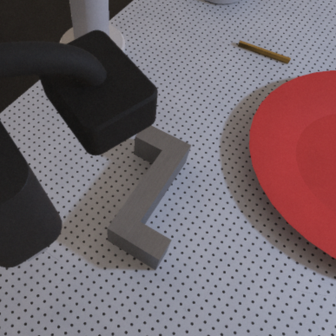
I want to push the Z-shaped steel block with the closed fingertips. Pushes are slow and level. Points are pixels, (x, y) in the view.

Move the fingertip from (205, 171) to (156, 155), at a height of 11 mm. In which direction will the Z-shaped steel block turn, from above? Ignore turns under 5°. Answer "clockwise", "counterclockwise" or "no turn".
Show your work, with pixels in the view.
In the view, it goes mostly left.
The center of mass is at (150, 191).
The push's line passes above the center of mass.
Pushing left, above the center of mass, turns it counterclockwise.
Answer: counterclockwise
